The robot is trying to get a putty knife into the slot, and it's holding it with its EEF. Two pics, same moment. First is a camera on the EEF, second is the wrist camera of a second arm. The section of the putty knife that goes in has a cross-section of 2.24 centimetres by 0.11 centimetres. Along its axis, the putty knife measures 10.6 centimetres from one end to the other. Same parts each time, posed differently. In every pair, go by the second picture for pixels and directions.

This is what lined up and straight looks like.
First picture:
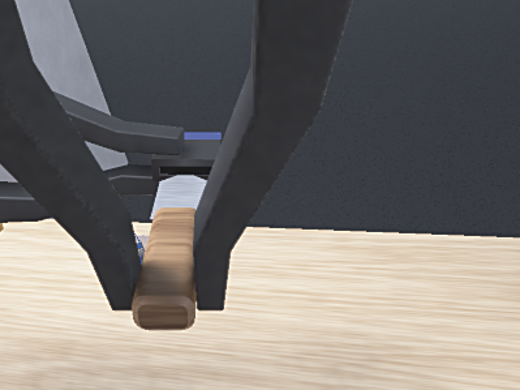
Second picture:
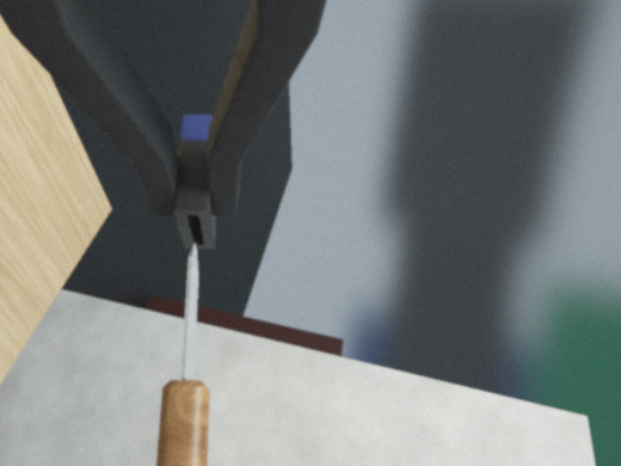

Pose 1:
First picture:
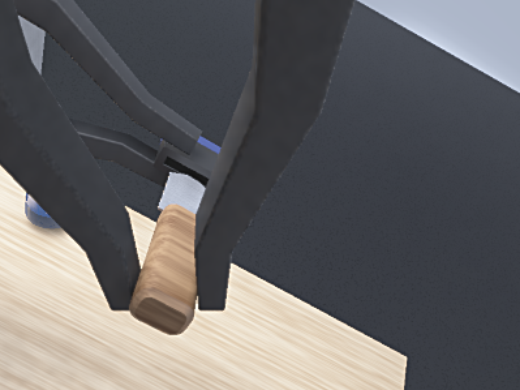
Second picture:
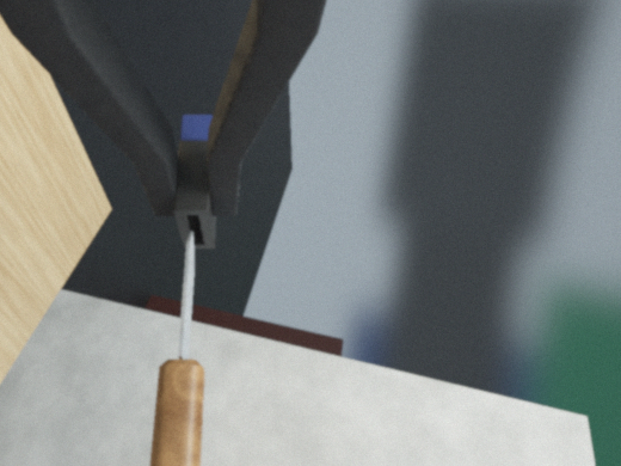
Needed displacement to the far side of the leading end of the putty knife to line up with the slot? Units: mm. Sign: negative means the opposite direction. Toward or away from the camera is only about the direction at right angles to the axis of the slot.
-2.9
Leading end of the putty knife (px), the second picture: (192, 235)
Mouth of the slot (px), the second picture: (195, 231)
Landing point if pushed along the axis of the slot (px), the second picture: (192, 234)

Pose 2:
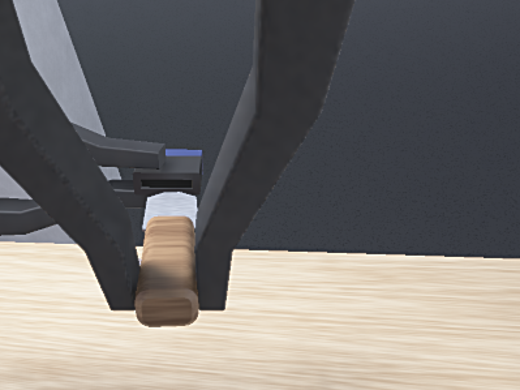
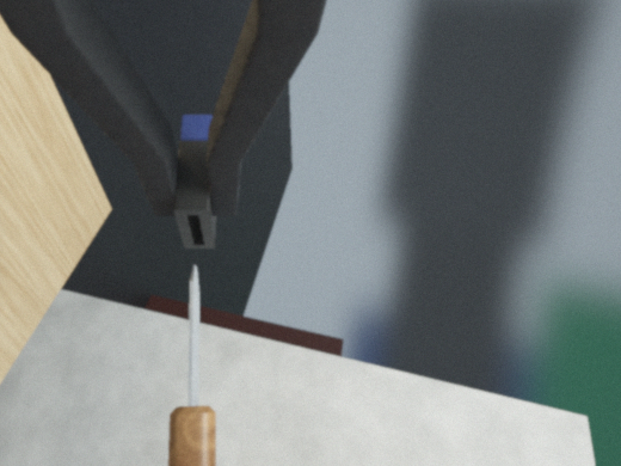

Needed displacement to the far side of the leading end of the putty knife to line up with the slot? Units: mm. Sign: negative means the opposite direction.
-3.8
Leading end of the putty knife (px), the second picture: (195, 266)
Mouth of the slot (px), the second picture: (195, 231)
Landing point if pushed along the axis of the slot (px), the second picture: (197, 235)
